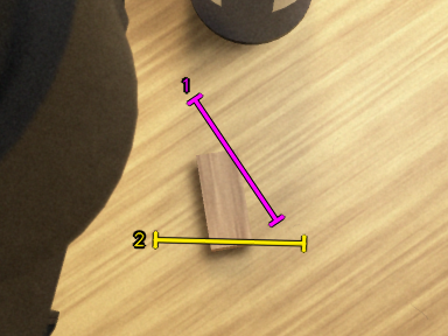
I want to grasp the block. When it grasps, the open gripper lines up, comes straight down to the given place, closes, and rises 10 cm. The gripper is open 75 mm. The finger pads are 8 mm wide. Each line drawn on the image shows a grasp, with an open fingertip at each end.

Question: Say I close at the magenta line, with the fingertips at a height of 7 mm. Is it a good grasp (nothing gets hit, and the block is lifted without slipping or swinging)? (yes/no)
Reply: no
